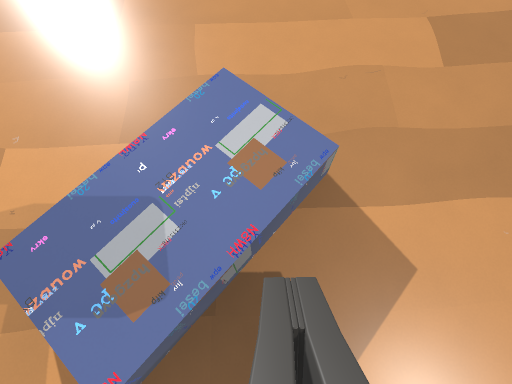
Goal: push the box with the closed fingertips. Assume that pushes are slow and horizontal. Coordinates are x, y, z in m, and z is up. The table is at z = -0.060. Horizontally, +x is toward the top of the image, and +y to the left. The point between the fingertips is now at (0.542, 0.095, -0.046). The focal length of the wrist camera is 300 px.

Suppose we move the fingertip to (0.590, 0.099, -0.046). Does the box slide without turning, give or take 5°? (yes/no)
no

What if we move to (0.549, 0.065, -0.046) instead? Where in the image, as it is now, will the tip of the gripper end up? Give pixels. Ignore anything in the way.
(375, 281)

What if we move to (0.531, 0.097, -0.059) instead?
(281, 339)
